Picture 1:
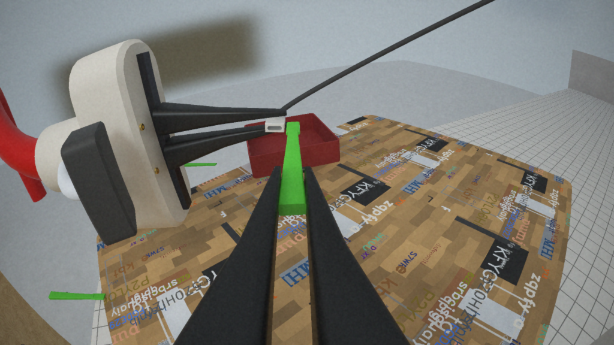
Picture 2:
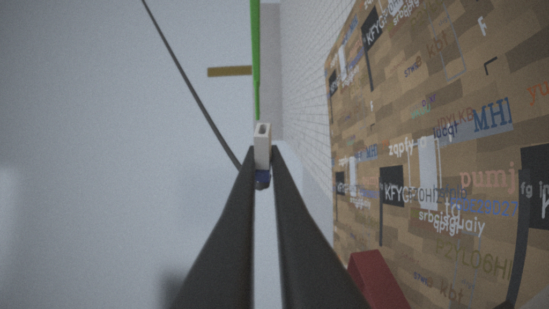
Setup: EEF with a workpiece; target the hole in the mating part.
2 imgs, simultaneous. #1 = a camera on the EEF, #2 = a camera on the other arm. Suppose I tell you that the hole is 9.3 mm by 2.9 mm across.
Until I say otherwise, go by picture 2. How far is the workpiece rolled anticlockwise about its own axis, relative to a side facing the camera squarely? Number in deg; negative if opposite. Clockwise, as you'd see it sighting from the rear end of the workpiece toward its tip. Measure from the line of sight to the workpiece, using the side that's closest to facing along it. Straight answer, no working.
-4
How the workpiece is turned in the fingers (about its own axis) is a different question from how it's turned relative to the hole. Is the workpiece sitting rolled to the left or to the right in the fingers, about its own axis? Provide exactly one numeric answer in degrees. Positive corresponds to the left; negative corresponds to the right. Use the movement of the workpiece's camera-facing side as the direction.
-4
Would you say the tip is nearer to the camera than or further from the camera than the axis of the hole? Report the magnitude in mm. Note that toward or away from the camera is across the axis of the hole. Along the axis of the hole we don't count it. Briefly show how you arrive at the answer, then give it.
Picture 2: tip at x=257, y=116, hole at x=262, y=129
Picture 1: tip at x=293, y=123, hole at x=274, y=128
Let g be the gap along the axis, d the offset away from picture 2's camera, and s the offset to the right in picture 2
s ≈ -2.0 mm
In picture 2 it looks 5.5 mm out along the axis: 0.9 g + 0.44 d = 5.5
In picture 1 it looks 11.0 mm across the axis (right is positive): 0.95 d + 0.31 s = 11.0
Solving: g = 0.1 mm, d = 12.2 mm
Answer: 12.2 mm further
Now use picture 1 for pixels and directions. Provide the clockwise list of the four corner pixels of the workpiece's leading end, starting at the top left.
x=287, y=122, x=299, y=121, x=299, y=124, x=287, y=124
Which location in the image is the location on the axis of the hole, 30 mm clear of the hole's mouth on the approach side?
x=271, y=147
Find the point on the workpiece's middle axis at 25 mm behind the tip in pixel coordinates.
x=292, y=138
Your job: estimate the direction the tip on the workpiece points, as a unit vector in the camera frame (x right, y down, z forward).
[-0.03, -0.49, 0.87]
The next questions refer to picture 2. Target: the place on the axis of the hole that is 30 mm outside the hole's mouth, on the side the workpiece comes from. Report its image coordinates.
x=261, y=55
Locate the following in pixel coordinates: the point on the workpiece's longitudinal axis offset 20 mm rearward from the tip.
x=256, y=74
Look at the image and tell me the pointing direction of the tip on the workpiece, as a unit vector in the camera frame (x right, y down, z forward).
[0.00, 0.85, 0.53]
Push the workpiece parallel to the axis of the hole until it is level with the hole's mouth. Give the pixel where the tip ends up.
x=257, y=117
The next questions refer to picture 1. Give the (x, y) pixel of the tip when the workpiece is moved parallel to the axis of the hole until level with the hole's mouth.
x=293, y=123
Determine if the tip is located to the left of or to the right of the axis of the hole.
right
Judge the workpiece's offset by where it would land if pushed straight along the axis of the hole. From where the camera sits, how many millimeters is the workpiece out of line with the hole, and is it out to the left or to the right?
11.5 mm, to the right
